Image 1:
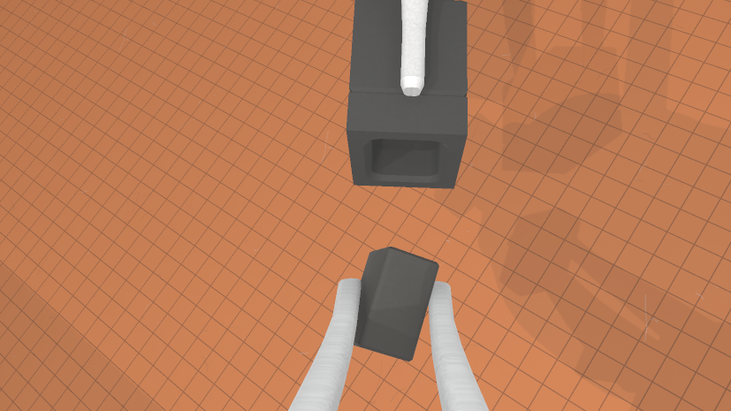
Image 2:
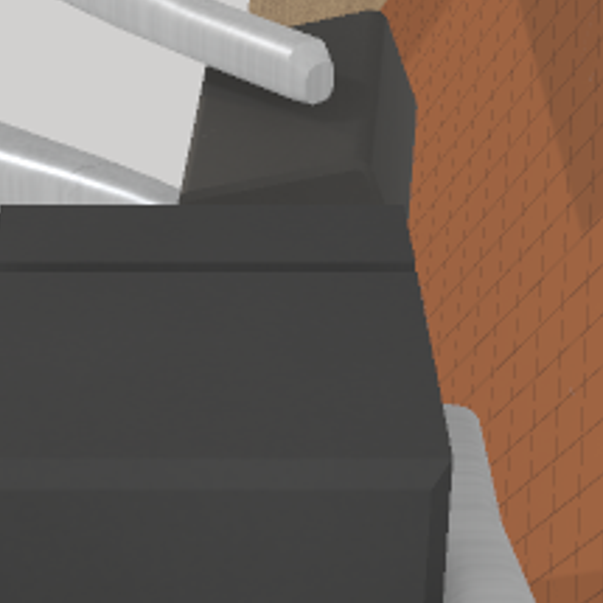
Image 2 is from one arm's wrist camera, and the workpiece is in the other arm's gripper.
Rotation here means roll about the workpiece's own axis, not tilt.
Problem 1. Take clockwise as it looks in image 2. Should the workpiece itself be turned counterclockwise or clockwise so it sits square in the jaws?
Clockwise
